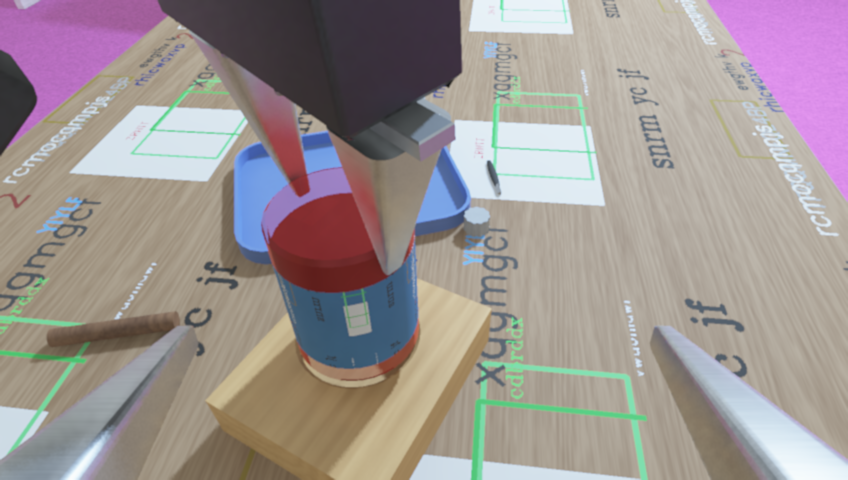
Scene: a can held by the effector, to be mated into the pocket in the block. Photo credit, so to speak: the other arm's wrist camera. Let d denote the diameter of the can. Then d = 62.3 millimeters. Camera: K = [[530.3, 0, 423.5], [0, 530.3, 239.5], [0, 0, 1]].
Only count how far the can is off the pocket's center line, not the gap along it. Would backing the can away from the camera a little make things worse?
No
